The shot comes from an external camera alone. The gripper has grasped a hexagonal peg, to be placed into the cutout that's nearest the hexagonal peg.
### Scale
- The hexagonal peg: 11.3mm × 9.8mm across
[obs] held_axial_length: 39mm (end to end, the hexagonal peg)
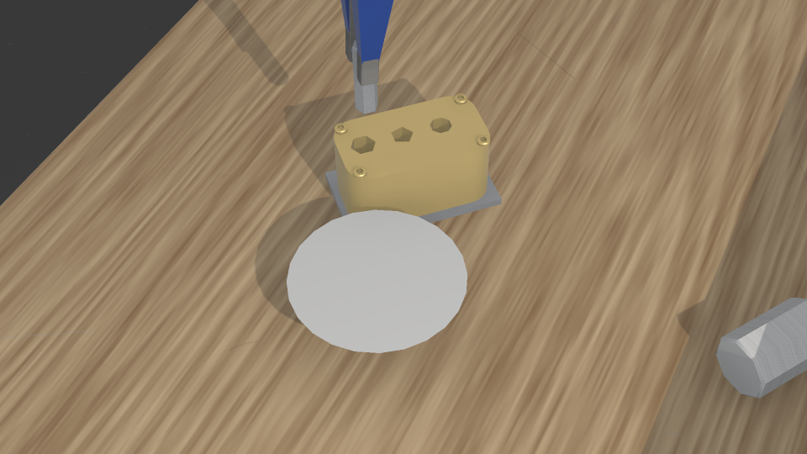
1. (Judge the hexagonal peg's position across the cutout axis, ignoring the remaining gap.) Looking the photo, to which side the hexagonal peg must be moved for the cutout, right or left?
Left

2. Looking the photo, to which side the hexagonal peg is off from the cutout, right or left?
Right

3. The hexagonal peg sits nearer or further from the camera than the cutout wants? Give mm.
Nearer, 3 mm.
